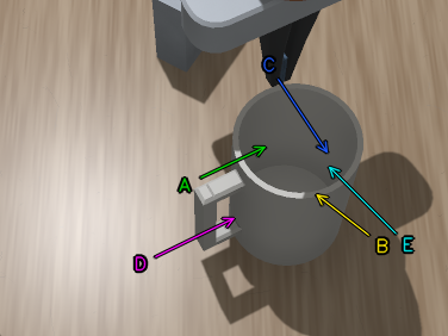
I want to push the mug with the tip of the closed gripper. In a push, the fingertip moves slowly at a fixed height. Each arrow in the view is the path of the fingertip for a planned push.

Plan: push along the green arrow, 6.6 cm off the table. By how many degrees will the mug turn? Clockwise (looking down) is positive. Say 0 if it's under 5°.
31
